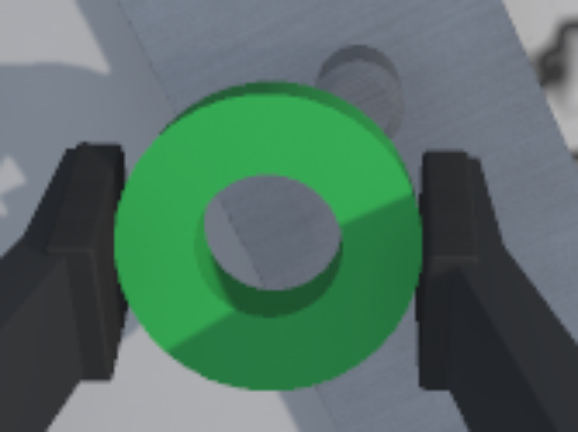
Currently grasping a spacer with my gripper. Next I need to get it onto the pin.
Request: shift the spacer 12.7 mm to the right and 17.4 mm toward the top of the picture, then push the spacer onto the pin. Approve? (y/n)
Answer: Yes. It's already straight, so go ahead.
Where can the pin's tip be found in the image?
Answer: (358, 109)
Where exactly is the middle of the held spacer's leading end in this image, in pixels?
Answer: (273, 223)
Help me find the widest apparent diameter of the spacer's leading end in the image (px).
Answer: 288 px
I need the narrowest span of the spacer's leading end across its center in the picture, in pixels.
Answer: 276 px
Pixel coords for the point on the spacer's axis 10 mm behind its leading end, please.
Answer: (269, 241)
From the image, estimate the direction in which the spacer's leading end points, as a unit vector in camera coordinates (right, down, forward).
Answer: [0.00, -0.22, 0.98]
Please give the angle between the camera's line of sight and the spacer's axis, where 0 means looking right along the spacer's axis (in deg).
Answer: 15 degrees
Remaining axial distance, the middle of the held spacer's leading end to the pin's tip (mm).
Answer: Hard to tell when looking along the axis: about 0 to 16 mm. A look from the side would settle it.
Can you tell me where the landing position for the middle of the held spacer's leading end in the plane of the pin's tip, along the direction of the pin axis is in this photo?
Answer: (273, 223)
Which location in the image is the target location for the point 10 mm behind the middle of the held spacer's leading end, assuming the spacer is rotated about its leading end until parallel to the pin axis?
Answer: (269, 241)
